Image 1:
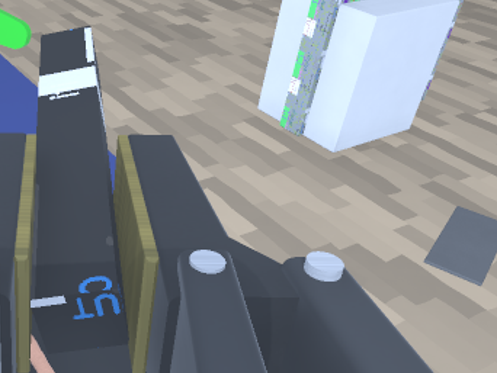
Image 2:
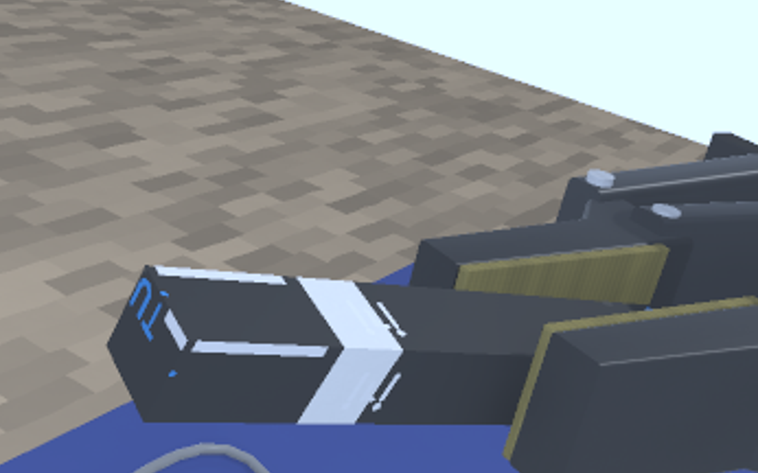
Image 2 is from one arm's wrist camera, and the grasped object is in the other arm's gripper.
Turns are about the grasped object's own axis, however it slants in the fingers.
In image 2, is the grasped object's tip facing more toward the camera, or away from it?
Toward
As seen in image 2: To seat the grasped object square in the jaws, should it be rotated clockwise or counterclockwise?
Counterclockwise
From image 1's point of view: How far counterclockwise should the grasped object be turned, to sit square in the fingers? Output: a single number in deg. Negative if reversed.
-12.9
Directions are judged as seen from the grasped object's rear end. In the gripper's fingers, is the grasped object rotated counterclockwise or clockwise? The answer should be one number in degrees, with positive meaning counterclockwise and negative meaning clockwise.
12.9
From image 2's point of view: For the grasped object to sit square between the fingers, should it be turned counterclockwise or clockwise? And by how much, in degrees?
Counterclockwise, 12.9 degrees
